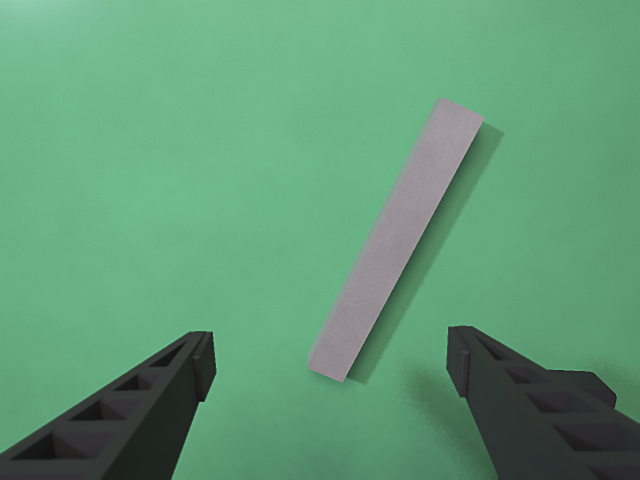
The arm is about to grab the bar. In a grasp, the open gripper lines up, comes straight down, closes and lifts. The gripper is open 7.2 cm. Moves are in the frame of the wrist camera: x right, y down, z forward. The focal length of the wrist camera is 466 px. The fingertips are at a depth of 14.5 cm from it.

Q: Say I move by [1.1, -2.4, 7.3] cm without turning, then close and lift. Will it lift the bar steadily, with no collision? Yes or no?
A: Yes
